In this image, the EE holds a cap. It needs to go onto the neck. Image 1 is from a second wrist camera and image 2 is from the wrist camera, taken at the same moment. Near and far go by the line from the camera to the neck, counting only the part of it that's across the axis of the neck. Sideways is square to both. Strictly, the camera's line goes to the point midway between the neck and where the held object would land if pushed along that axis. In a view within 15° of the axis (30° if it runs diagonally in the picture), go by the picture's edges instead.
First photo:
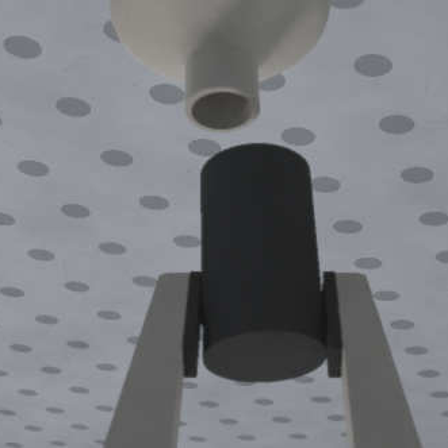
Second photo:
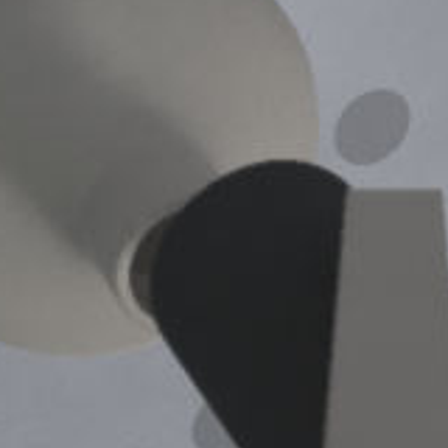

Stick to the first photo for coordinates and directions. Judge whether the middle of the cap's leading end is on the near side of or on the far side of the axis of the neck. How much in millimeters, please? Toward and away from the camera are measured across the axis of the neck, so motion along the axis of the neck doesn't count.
2 mm to the far side

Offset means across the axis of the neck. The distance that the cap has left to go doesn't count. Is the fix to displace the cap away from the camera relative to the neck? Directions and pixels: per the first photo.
No

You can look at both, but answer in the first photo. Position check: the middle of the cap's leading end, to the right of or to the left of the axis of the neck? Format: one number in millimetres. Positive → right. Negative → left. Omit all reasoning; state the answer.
5

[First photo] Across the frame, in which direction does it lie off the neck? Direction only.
right
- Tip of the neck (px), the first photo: (222, 111)
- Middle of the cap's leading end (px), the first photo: (255, 173)
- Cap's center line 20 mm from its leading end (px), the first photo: (261, 288)
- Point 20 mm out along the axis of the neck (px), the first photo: (224, 215)
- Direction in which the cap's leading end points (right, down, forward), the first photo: [-0.05, -0.78, 0.62]
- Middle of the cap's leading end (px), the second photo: (263, 269)
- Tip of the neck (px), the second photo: (191, 266)
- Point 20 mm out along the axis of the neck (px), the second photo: (284, 394)
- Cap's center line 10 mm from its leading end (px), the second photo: (315, 332)
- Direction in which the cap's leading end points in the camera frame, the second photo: [-0.40, -0.32, 0.86]
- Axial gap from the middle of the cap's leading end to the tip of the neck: 11 mm
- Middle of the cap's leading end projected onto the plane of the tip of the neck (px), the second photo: (212, 204)
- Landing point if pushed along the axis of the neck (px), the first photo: (252, 117)
